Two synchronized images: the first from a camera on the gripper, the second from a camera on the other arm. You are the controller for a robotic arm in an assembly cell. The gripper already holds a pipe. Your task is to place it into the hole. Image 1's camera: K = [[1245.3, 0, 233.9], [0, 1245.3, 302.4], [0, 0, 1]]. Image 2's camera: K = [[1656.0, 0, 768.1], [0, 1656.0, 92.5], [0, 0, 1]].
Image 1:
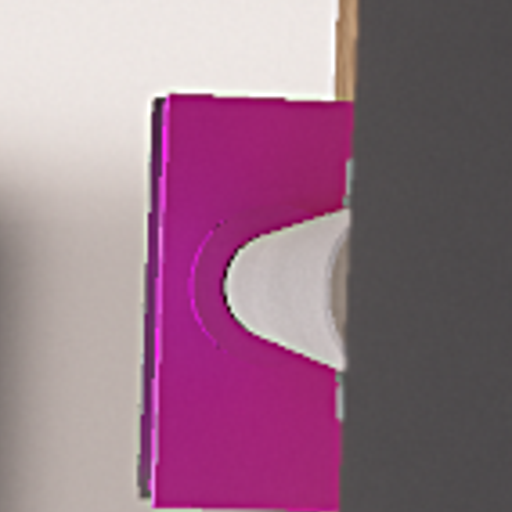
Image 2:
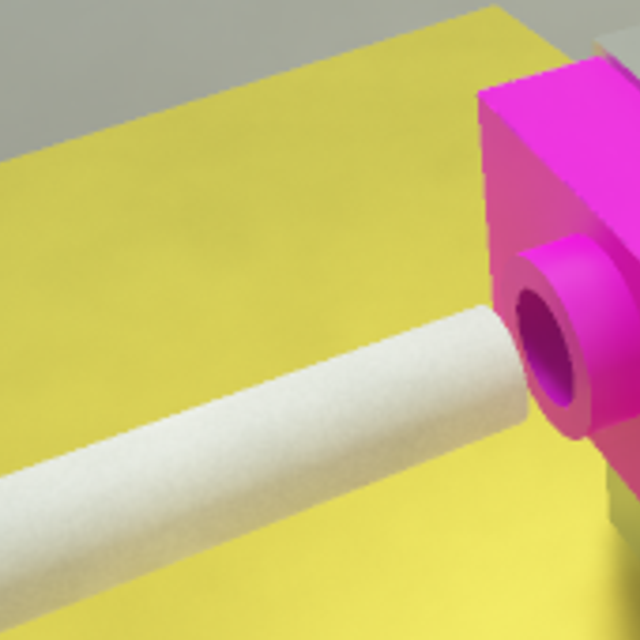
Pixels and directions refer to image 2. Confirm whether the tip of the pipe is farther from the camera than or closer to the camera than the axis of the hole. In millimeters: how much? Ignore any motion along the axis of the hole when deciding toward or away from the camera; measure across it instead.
0.0 mm
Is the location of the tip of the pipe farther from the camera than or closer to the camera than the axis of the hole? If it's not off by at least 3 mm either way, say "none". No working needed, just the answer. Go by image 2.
none
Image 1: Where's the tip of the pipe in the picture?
[278, 286]
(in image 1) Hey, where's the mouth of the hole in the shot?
[274, 286]
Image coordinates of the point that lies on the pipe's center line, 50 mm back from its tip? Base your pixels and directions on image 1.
[326, 288]
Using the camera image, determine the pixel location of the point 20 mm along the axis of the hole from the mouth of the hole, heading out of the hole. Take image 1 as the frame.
[289, 286]
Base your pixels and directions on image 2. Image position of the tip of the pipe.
[500, 364]
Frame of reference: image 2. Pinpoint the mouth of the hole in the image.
[544, 348]
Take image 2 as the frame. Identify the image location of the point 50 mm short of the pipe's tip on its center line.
[137, 502]
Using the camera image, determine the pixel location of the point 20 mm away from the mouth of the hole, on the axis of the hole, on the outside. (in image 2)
[413, 398]
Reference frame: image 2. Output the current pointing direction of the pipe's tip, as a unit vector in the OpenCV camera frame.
[0.83, -0.27, 0.49]
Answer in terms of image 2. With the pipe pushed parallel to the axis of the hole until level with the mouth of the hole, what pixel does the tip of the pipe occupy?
[544, 347]
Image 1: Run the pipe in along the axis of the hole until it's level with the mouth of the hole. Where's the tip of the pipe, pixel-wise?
[273, 286]
